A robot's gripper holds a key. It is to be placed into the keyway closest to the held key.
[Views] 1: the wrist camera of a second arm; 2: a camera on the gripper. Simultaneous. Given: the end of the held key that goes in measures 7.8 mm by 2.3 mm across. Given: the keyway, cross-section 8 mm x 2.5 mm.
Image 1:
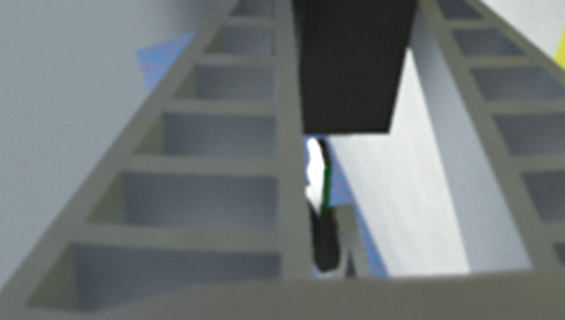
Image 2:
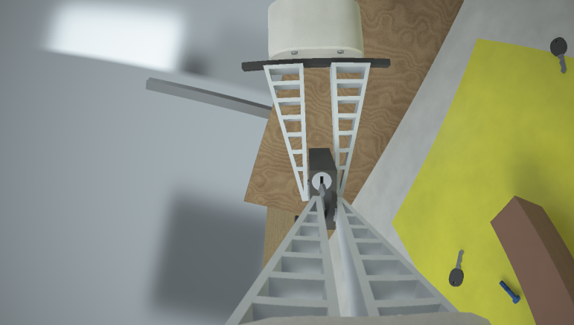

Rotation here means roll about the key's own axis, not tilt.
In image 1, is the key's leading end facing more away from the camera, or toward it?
Toward
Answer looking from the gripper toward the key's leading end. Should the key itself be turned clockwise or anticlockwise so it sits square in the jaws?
Anticlockwise
